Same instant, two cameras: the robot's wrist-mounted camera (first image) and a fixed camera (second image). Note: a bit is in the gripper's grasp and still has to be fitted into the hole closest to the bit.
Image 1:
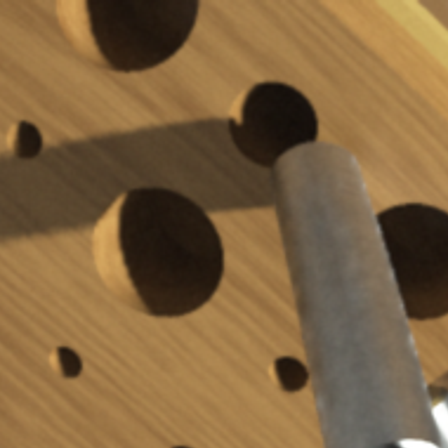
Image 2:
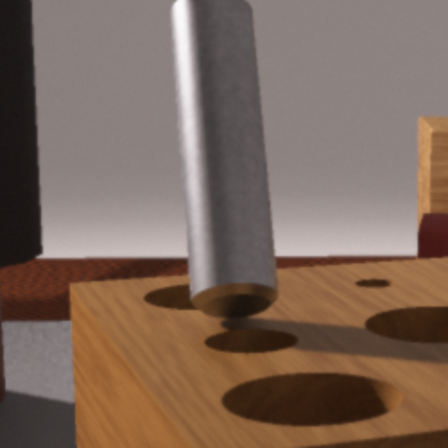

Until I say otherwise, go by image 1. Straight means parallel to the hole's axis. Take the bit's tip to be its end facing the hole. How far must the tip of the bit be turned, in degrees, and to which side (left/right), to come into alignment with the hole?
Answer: 22 degrees, right

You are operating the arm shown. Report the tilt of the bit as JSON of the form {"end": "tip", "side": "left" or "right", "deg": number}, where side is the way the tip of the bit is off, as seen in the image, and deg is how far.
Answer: {"end": "tip", "side": "left", "deg": 22}

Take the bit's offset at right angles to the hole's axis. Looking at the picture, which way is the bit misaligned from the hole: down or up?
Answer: Down

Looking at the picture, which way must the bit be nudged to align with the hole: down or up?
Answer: Up

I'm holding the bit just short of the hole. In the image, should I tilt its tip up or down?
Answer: Down

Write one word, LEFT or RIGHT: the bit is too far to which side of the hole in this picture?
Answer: RIGHT

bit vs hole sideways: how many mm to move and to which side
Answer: 6.6 mm, left
